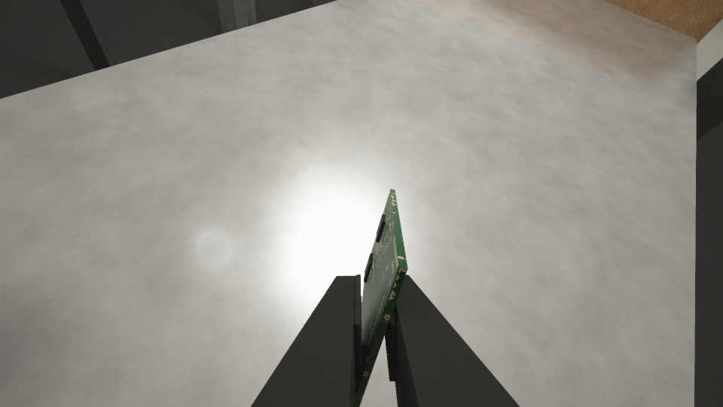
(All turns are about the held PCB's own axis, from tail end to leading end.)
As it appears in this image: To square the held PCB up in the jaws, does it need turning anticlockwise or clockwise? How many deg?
16.2 degrees anticlockwise

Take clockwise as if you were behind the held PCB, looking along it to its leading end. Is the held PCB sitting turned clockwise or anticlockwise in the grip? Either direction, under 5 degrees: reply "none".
Clockwise
